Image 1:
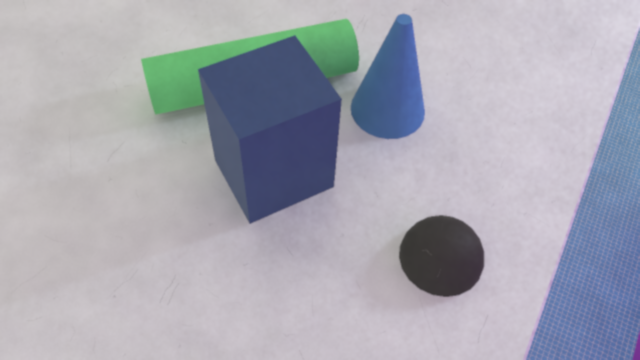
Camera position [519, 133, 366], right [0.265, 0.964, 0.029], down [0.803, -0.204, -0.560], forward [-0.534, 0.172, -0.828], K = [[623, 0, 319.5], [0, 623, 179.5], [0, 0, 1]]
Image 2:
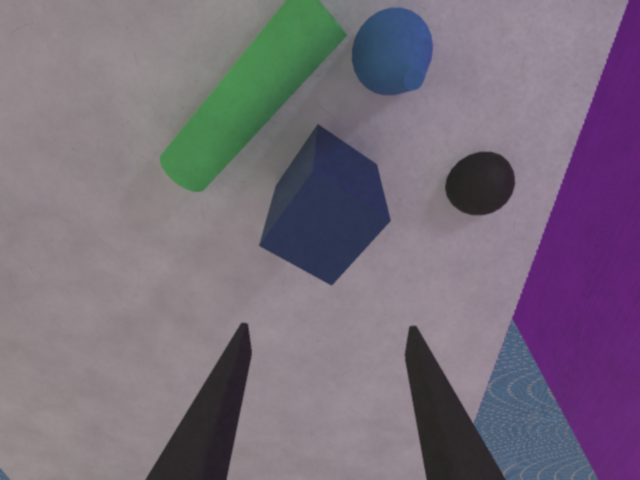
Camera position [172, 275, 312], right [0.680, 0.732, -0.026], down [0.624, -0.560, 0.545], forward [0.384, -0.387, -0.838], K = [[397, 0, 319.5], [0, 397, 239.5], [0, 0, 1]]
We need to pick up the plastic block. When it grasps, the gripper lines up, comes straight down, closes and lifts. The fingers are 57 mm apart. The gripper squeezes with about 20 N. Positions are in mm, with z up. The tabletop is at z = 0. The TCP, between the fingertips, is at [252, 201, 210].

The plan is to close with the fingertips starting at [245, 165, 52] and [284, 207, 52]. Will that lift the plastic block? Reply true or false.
false
